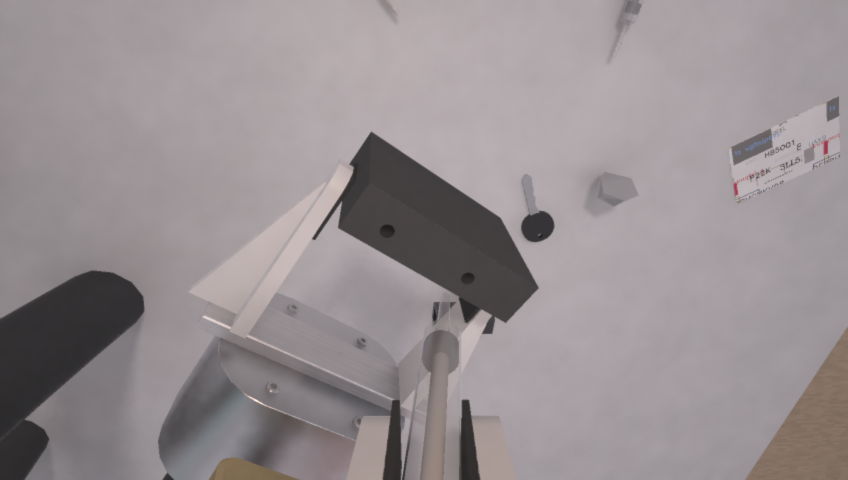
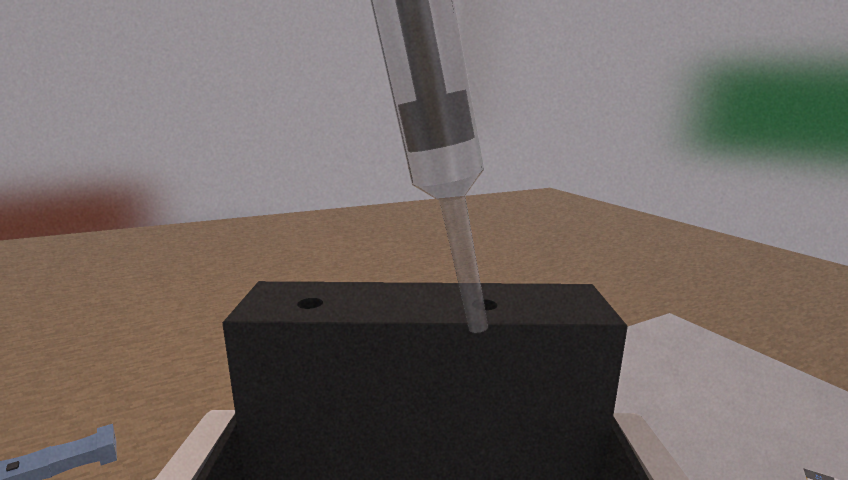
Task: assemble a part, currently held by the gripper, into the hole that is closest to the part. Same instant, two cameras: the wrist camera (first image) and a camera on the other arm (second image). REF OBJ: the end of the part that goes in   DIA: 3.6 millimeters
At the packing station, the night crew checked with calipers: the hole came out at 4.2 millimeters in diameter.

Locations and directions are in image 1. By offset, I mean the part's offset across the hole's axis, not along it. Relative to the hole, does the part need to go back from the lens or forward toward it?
Forward toward the lens, 4.1 mm.

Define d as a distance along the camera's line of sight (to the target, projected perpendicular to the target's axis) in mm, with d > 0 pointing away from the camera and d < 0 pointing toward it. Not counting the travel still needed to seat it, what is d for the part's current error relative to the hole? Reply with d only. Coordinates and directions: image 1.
4.1

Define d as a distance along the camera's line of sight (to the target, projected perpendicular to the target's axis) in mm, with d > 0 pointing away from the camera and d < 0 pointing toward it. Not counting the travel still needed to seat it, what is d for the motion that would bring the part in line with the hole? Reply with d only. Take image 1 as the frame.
-4.1

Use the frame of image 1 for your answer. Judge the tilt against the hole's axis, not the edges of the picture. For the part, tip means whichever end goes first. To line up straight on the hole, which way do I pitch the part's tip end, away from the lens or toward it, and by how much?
Toward the lens, 11°

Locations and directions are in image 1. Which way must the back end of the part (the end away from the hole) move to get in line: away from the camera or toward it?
Away from the camera

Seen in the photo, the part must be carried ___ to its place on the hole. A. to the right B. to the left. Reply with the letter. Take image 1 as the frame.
A

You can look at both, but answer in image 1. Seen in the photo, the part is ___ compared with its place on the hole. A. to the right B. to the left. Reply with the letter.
B

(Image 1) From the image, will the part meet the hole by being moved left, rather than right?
No

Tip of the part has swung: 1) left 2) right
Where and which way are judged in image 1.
2

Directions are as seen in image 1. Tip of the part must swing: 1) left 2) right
1

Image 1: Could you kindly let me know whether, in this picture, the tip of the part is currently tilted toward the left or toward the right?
The tip is tilted toward the right.
